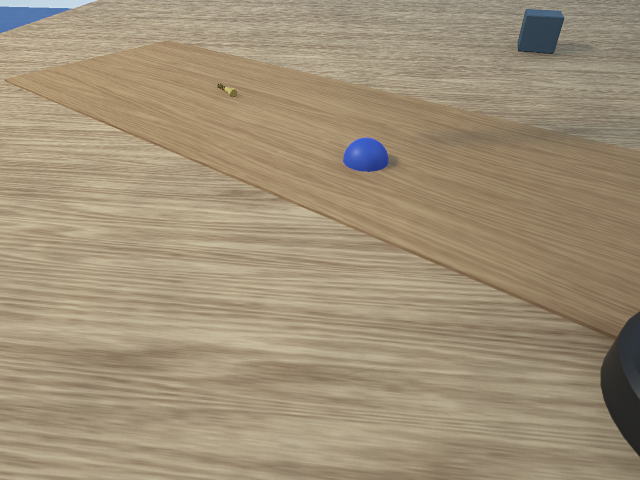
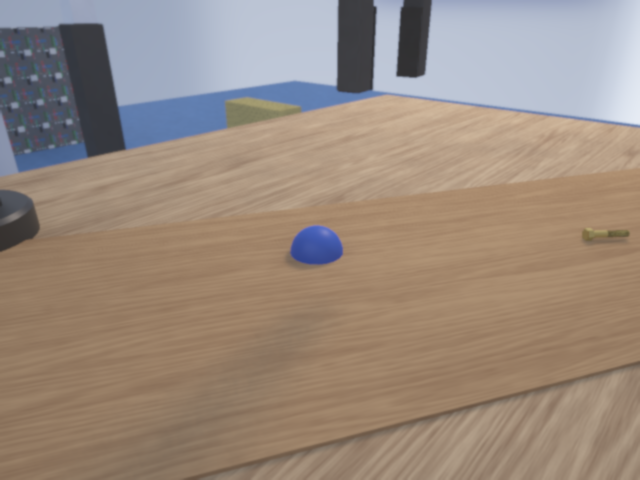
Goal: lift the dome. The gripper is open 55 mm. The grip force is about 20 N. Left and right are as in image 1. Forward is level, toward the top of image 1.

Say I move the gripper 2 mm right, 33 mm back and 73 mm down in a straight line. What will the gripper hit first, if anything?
Nothing
